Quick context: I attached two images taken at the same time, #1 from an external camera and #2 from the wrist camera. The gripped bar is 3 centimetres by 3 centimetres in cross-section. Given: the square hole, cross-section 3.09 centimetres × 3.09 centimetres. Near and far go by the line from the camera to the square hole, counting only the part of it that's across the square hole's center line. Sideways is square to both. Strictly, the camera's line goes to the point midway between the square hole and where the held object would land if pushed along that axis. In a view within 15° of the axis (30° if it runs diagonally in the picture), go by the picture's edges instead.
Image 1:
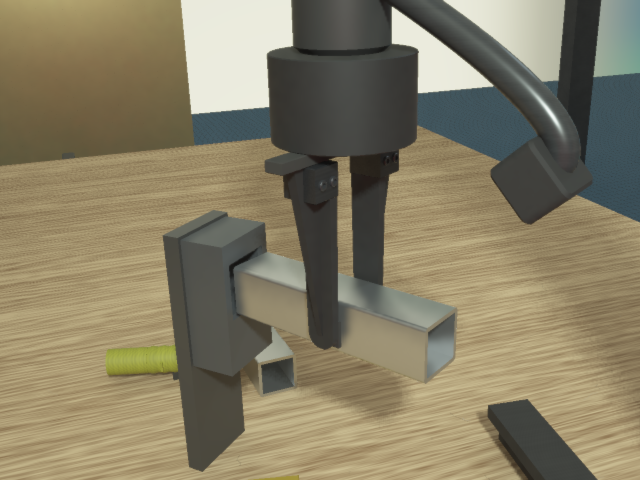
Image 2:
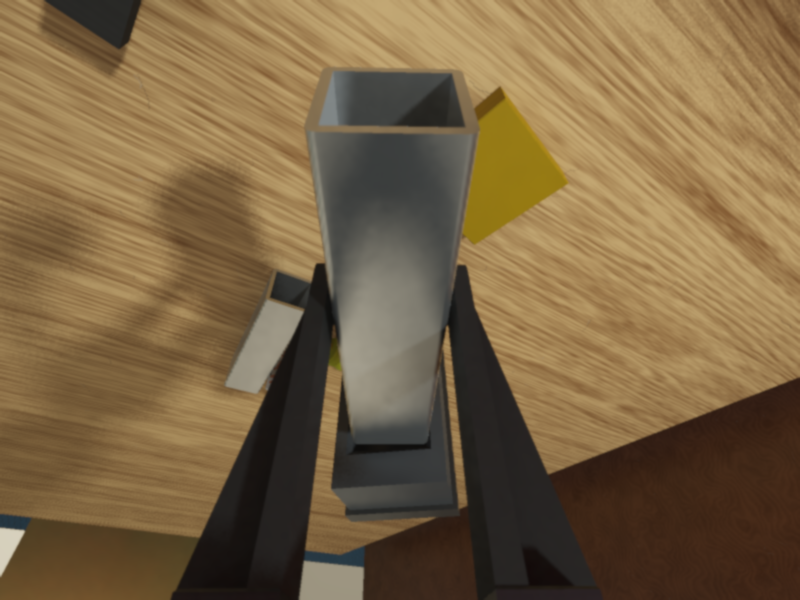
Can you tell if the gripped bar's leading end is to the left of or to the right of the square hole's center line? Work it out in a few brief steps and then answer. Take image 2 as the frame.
Tip at (390, 408), square hole at (388, 411)
Gap along the axis ≈ 5.1 mm
Pushed straight in, it lands at (392, 414)
Its miss has a component of 2.7 px right
Scale that way ≈ 2.36 px/mm
Offset = 2.7 / 2.36 = 1.1 mm
Answer: right

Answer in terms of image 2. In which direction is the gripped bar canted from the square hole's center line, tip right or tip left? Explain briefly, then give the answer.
Tip at (390, 408)
50 mm back along its center line: (390, 336)
If it were straight, that would be at (361, 338)
The difference has a component of 27.3 px right
At about 3.06 px/mm, that's 27.3 / 3.06 = 8.9 mm
Its tail end leans asin(8.9 / 50) = 10° that way, so its tip points left
Answer: left

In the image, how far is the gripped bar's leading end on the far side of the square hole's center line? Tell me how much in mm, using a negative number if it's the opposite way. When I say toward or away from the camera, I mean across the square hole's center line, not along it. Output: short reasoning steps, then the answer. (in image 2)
Image 2: tip at (390, 408), square hole at (388, 411)
Image 1: tip at (253, 282), square hole at (247, 282)
Let g be the gap along the axis, d the offset away from image 2's camera, and s the offset to the right in image 2
s ≈ 1.2 mm
In image 2 it looks 0.8 mm out along the axis: 0.48 g + 0.88 d - 0.01 s = 0.8
In image 1 it looks 3.2 mm out along the axis: 0.85 g + 0.4 d - 0.34 s = 3.2
Solving: g = 5.1 mm, d = -1.9 mm
Answer: -1.9

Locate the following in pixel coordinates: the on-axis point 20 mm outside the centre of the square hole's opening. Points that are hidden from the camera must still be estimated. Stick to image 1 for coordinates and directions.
(276, 288)

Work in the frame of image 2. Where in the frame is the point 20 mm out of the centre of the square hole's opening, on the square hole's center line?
(378, 388)

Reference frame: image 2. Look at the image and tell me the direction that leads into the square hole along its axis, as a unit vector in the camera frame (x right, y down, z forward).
[0.17, 0.66, 0.73]

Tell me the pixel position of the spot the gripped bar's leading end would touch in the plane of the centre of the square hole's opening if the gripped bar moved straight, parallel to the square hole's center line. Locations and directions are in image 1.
(246, 281)

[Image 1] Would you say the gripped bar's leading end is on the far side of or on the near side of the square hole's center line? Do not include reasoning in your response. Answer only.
near side

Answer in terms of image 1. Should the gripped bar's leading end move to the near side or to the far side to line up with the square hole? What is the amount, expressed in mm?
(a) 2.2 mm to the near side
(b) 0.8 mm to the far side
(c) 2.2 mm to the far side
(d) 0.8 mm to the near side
c
